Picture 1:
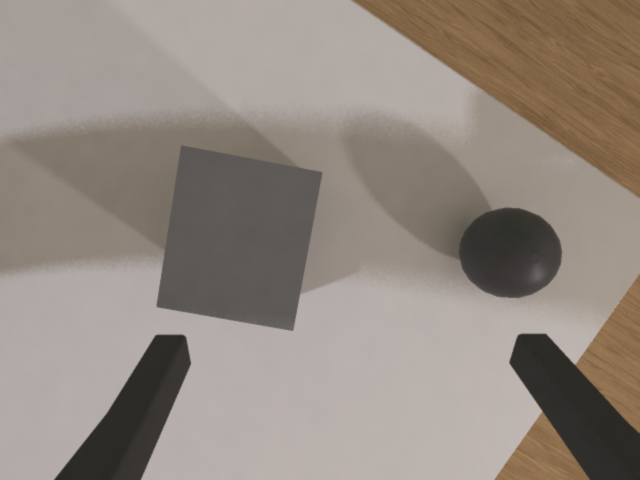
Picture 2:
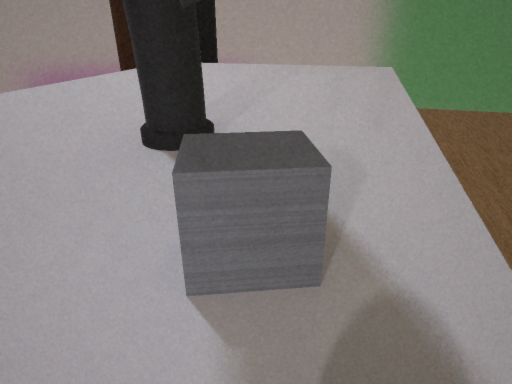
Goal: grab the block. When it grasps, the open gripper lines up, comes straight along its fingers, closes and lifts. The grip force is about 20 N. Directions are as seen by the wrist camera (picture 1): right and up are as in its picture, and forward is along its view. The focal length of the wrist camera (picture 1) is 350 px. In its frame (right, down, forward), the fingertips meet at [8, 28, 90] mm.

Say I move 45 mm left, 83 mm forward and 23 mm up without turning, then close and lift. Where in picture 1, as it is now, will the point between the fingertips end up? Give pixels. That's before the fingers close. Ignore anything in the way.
[244, 249]

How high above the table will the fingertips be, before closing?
53 mm

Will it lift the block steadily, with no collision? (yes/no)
yes
